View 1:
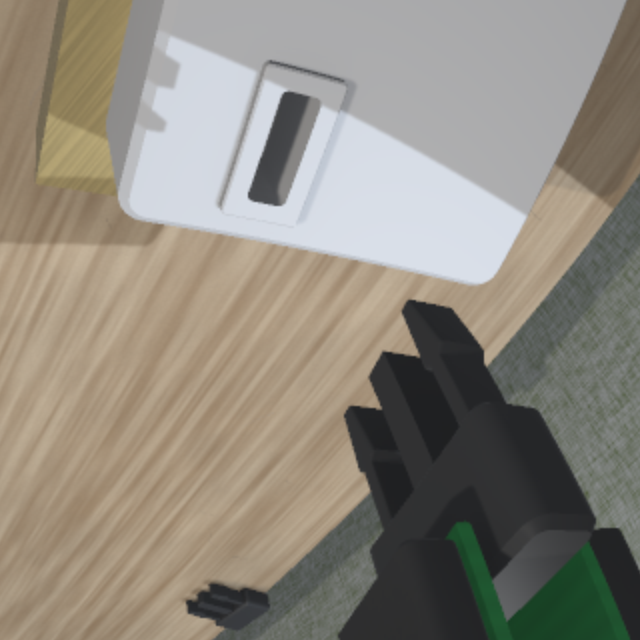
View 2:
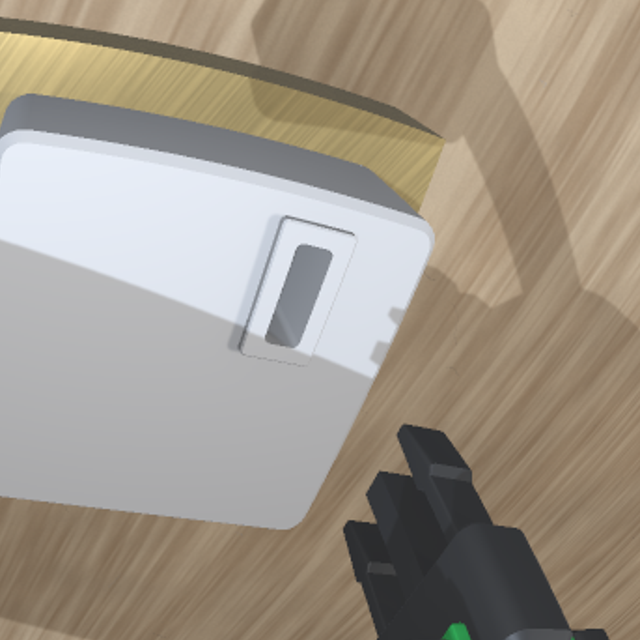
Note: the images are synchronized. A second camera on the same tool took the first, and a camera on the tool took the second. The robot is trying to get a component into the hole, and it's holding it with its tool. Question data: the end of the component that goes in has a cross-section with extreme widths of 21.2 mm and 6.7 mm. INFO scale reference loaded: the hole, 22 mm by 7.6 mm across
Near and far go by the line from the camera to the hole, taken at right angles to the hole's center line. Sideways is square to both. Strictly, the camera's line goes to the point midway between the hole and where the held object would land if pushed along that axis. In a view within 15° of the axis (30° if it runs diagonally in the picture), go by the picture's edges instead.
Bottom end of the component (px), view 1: (396, 364)
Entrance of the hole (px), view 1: (284, 150)
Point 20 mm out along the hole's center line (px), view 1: (317, 209)
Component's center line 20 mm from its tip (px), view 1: (453, 492)
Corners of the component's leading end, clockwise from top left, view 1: (407, 298), (453, 308), (385, 422), (342, 416)
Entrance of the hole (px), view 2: (298, 297)
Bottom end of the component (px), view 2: (392, 483)
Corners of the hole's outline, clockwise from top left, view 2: (298, 242), (334, 251), (297, 349), (262, 342)
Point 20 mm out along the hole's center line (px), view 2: (328, 354)
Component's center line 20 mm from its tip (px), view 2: (442, 604)
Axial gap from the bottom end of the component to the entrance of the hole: 53.5 mm
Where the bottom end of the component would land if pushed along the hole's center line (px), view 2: (293, 289)
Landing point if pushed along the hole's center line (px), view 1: (288, 160)

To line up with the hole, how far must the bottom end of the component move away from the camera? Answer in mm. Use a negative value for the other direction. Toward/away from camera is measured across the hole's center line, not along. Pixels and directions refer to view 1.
-2.1

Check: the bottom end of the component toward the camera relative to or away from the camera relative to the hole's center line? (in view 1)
Away

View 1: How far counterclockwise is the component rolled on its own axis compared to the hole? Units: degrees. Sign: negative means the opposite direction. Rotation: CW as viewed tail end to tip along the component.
0

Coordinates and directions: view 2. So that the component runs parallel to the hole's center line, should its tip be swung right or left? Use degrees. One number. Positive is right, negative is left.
0
